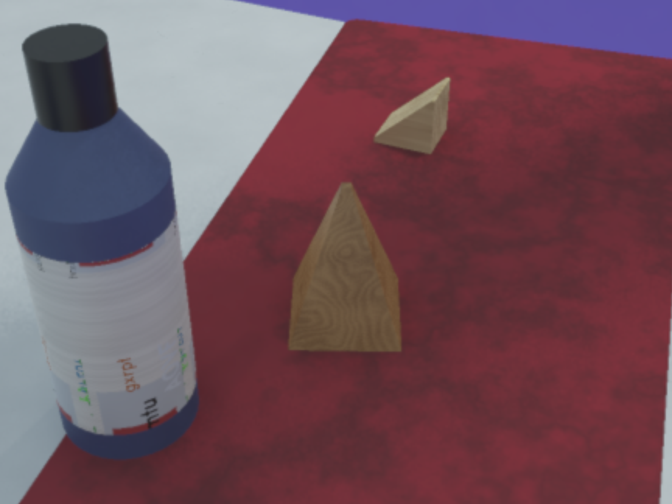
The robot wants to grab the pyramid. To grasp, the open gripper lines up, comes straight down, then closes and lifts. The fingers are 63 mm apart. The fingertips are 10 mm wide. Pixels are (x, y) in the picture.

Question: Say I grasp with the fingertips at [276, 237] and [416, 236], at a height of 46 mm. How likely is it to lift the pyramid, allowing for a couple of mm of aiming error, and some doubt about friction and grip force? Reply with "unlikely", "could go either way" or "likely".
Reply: likely
